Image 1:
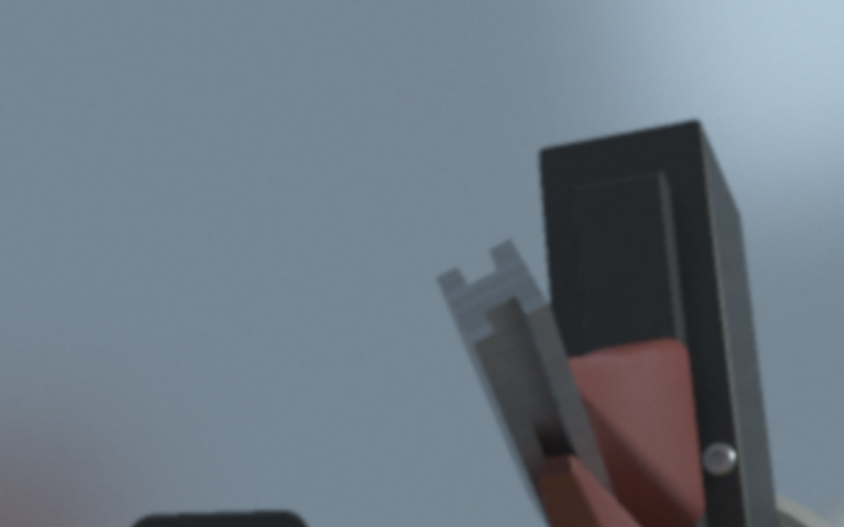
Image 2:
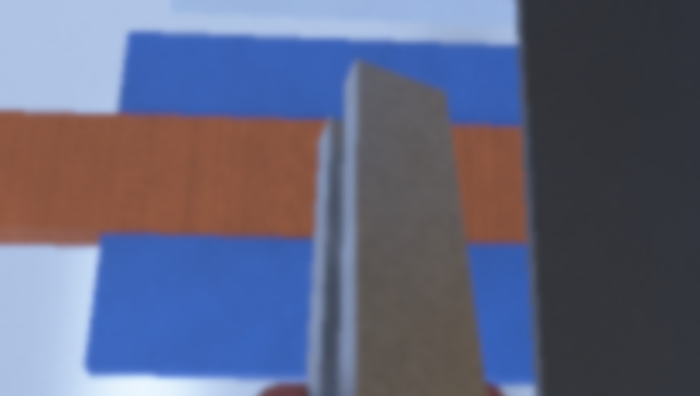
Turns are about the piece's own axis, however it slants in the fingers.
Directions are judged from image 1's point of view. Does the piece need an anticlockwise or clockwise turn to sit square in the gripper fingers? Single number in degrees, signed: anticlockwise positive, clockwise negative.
-23
